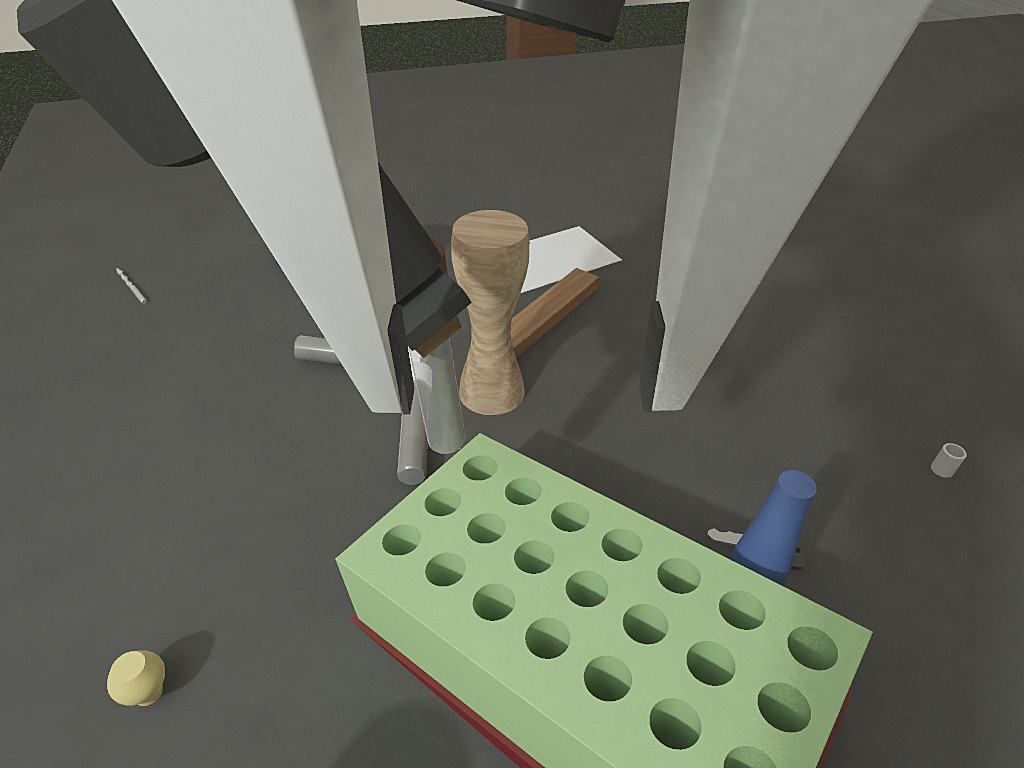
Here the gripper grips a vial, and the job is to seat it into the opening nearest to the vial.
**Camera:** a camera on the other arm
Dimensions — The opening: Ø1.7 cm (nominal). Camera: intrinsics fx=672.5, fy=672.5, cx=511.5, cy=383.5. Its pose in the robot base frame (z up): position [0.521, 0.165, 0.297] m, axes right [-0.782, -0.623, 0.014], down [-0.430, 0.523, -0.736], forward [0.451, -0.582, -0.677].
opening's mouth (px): (442, 501)
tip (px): (447, 441)
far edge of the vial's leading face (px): (445, 430)
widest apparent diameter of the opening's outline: 37 px
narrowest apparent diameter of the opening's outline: 27 px
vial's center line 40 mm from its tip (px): (433, 366)
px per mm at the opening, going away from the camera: 1.6
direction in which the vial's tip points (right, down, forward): [0.07, 0.78, 0.62]
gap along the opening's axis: 38.5 mm
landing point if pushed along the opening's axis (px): (458, 502)
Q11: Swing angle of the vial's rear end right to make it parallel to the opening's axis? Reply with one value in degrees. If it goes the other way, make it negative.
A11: 0
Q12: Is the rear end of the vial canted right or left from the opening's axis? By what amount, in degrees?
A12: 0 deg
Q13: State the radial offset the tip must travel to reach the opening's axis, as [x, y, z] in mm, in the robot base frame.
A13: [6.4, 3.8, -0.7]
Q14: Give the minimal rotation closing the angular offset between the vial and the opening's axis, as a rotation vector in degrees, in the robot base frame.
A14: [0, 0, 0]
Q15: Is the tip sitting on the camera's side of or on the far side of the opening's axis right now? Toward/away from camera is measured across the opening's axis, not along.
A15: camera's side
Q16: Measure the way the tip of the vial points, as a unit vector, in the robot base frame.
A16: [-0.11, 0.00, -0.99]
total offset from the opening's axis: 7.5 mm
